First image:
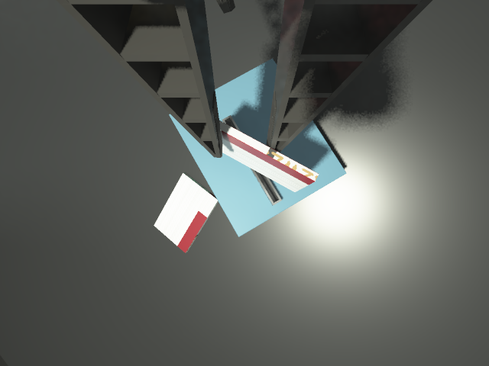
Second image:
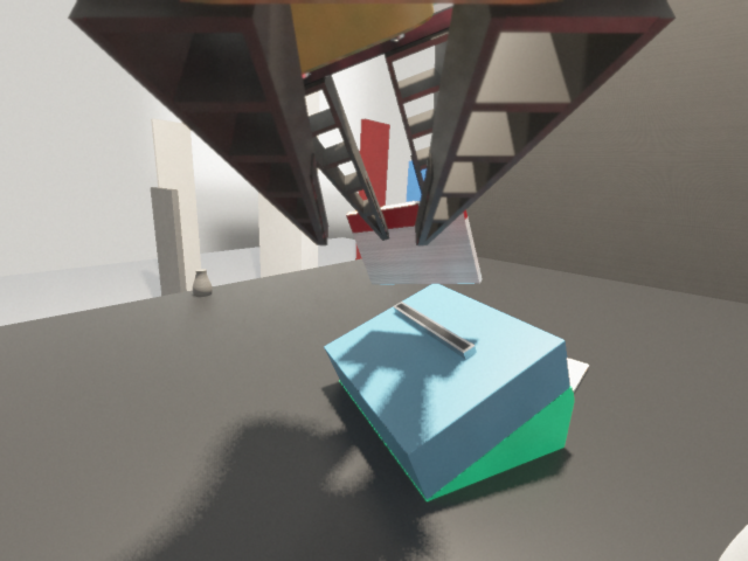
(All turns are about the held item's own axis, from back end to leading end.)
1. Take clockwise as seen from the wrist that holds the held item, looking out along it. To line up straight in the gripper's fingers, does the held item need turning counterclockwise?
Yes
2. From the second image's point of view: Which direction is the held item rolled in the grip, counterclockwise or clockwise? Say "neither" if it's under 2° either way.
Clockwise
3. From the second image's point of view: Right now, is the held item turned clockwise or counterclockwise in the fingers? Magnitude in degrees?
Clockwise, 29°
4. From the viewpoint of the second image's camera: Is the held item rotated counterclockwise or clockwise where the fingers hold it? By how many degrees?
Clockwise, 29°
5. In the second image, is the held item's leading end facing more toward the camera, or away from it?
Away
